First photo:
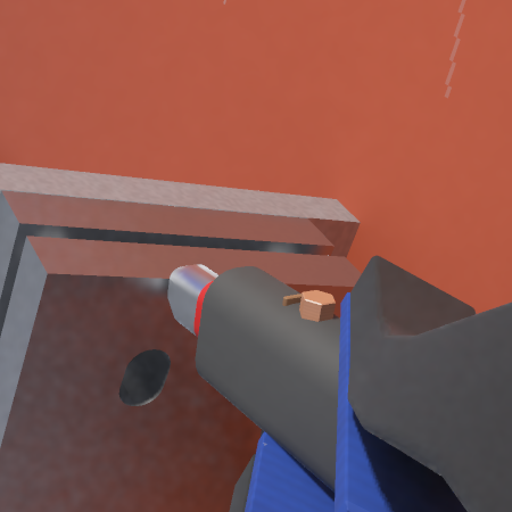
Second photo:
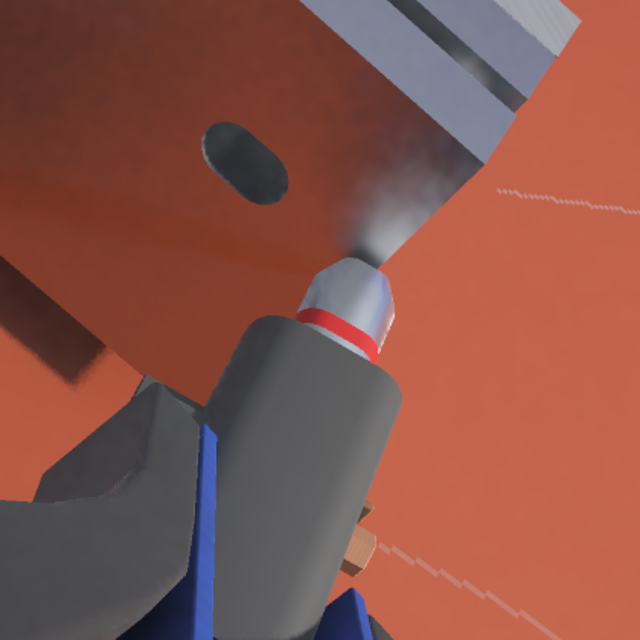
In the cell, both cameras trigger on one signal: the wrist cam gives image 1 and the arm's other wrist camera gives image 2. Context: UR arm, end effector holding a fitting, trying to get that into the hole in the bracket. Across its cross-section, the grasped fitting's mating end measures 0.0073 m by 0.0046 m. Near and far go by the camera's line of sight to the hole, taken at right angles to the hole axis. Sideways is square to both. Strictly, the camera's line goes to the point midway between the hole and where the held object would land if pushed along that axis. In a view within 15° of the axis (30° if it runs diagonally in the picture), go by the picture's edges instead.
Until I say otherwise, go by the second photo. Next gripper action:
Swing the fitting's tail end 9 degrees left and 7 degrees to the near side, pivoting on its tip. Twist it 6 degrees clockwise, as seen from its tail end. Shift the fitting 13.3 mm left and 0.8 mm to the near side. Then guide it straight in.
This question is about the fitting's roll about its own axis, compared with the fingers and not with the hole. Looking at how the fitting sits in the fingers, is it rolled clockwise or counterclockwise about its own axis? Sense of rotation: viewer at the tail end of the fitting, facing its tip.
counterclockwise
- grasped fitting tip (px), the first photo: (179, 285)
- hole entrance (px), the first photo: (145, 378)
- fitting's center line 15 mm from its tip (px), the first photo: (256, 341)
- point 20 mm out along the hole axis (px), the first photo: (213, 491)
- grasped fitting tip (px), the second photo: (363, 275)
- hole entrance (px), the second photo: (244, 164)
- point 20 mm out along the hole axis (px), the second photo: (122, 298)
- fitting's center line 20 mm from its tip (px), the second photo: (278, 464)
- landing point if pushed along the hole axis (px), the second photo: (366, 272)
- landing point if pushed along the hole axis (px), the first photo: (177, 282)
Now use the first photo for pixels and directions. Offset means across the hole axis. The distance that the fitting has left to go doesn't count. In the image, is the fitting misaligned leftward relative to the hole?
No
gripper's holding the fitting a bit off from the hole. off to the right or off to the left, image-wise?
to the right
